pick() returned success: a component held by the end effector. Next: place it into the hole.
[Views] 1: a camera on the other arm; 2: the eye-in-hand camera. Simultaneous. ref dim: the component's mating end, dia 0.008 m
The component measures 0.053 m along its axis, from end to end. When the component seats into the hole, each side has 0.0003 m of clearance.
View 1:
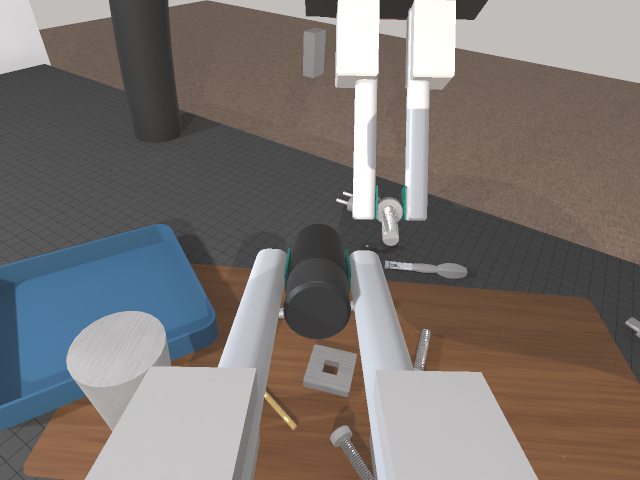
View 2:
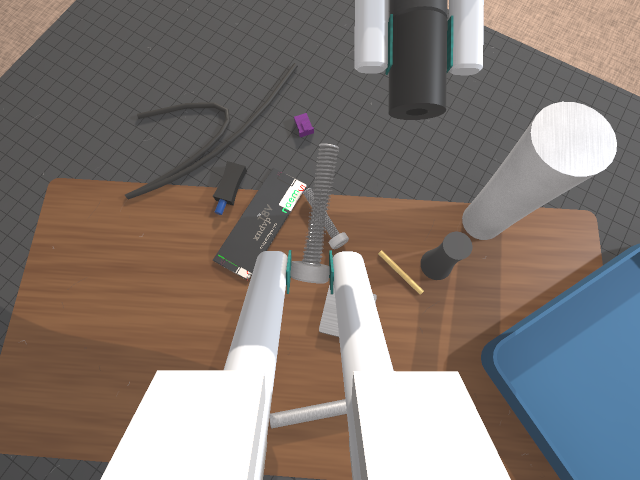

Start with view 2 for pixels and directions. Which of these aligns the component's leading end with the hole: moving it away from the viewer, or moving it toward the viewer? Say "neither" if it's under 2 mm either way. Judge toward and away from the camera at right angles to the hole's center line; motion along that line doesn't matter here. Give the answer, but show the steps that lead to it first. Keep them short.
View 2: tip at [329, 145], hole at [416, 112]
View 1: tip at [390, 238], hole at [318, 247]
Let g be the gap along the axis, d the offset away from view 2's camera, and s the offset to the right in view 2
s ≈ -33.4 mm
In view 2 it looks 10.6 mm out along the axis: 0.96 g + 0.28 d + 0.03 s = 10.6
In view 1 it looks 4.8 mm out along the axis: 0.39 g - 0.91 d + 0.13 s = 4.8
Solving: g = 13.3 mm, d = -4.3 mm
Final answer: away
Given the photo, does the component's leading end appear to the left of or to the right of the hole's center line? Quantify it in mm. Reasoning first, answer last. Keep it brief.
Tip at [329, 145], hole at [416, 112]
Gap along the axis ≈ 13.4 mm
Pushed straight in, it lands at [329, 110]
Its miss has a component of 87.5 px to the left
Scale that way ≈ 2.62 px/mm
Offset = 87.5 / 2.62 = 33.4 mm
Final answer: left, 33.4 mm
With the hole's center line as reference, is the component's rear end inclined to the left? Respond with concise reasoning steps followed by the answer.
Tip at [329, 145]
50 mm back along its center line: [309, 273]
If it were straight, that would be at [327, 275]
The difference has a component of 18.2 px to the left
At about 2.56 px/mm, that's 18.2 / 2.56 = 7.1 mm
Its rear end leans asin(7.1 / 50) = 8° that way, so its tip points to the right
Final answer: yes
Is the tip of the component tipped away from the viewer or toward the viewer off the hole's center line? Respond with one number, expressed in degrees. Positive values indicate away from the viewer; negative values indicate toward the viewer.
-2
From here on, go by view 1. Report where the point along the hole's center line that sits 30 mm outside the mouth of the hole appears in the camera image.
[318, 224]
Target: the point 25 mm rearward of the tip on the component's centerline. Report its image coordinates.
[389, 223]
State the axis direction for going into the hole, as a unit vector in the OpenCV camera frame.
[0.00, 0.38, -0.93]
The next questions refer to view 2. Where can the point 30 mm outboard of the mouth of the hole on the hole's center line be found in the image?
[415, 189]
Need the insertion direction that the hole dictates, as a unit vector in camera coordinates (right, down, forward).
[0.01, -1.00, 0.00]
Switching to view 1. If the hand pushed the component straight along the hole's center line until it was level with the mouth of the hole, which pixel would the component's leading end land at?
[395, 249]
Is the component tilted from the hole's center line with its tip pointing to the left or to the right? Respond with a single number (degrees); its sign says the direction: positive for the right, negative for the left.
-7
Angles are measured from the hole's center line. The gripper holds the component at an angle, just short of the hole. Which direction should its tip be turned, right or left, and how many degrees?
Right, 7 degrees
